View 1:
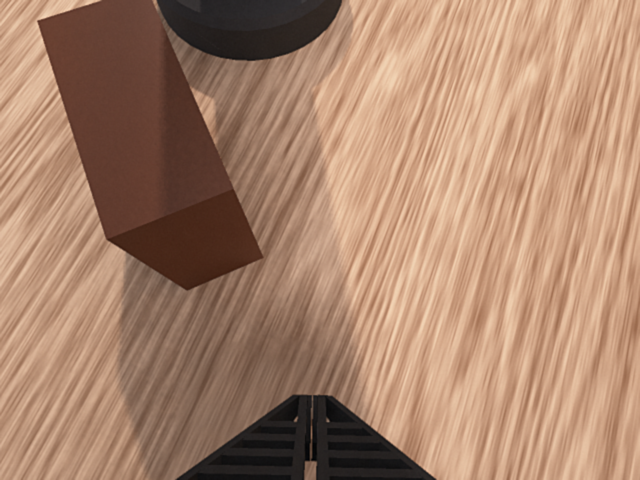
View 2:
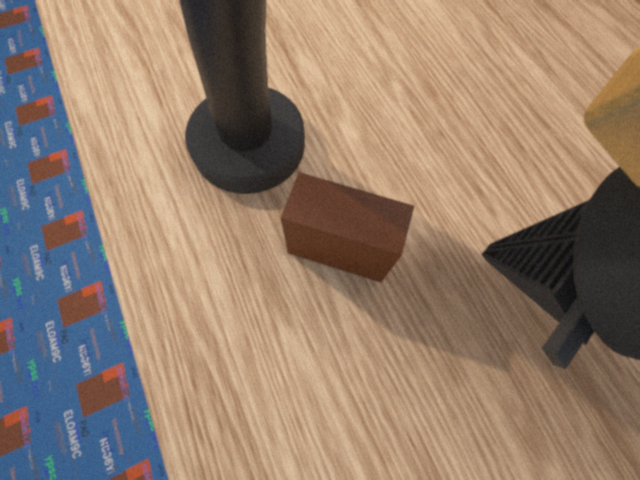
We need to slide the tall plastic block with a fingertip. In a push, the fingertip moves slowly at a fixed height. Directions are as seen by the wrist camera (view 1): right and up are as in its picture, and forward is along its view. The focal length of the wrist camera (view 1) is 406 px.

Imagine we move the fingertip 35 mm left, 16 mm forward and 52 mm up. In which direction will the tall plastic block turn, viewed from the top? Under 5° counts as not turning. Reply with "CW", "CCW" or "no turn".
no turn

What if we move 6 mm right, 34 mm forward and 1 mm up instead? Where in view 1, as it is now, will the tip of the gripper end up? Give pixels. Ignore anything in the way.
[333, 359]

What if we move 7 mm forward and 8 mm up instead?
[312, 364]
